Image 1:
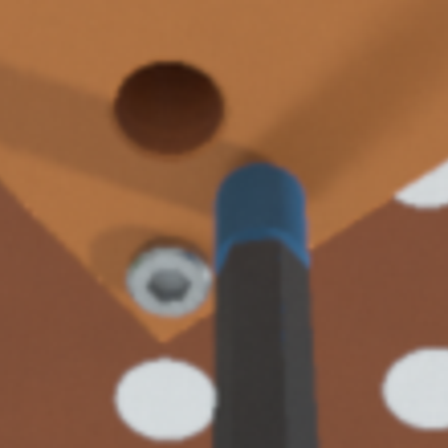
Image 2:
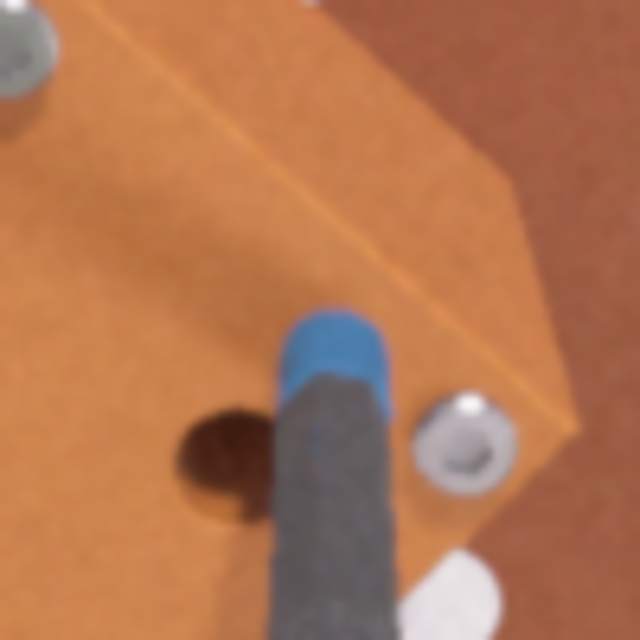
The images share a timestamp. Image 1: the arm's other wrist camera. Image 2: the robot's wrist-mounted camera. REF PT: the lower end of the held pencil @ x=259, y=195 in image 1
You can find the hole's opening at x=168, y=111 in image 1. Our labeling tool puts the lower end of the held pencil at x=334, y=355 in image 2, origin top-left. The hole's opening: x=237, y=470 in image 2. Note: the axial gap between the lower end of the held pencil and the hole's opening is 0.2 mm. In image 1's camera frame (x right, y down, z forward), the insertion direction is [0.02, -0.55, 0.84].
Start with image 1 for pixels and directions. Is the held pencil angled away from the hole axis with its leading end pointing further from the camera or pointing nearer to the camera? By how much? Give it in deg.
further, 1°

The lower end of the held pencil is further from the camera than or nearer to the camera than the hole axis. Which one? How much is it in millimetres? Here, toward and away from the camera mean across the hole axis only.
further, 7.1 mm
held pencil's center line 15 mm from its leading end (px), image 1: x=262, y=303
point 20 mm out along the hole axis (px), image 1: x=154, y=259
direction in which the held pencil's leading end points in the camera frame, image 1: [-0.01, -0.53, 0.85]
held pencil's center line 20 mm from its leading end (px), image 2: x=334, y=478
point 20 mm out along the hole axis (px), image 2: x=236, y=611
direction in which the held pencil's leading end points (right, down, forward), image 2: [-0.02, -0.27, 0.96]
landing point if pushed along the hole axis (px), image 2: x=334, y=354
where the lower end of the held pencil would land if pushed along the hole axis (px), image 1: x=260, y=193

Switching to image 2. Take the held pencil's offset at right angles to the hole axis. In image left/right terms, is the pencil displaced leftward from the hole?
No

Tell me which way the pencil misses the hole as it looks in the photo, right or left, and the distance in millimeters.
Right, 6.6 millimeters

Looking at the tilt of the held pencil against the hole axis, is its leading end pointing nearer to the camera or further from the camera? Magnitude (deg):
further, 1°
